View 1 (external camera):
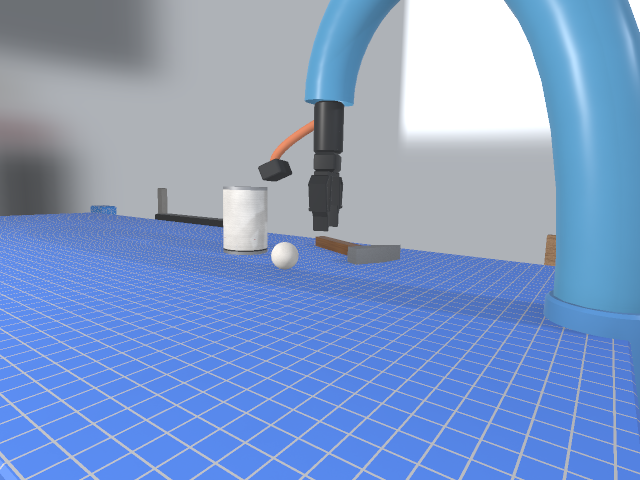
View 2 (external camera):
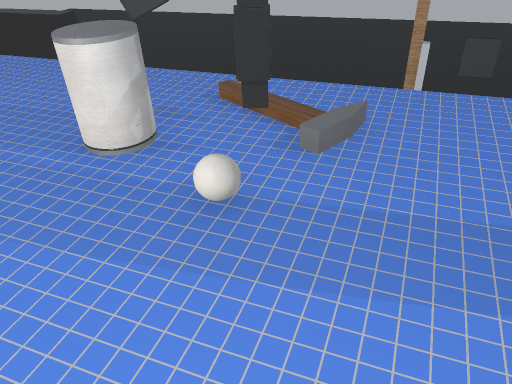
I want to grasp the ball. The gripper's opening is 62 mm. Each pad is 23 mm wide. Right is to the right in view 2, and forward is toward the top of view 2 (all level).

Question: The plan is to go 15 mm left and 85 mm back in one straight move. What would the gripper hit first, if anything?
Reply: Nothing
